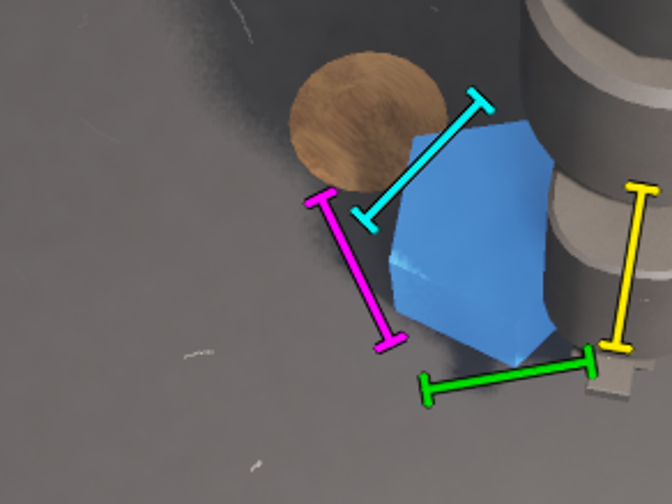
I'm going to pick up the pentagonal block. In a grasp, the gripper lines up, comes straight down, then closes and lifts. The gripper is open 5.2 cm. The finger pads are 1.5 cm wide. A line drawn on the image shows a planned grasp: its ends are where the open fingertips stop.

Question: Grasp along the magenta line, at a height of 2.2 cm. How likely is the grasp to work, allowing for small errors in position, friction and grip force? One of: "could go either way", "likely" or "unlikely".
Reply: unlikely
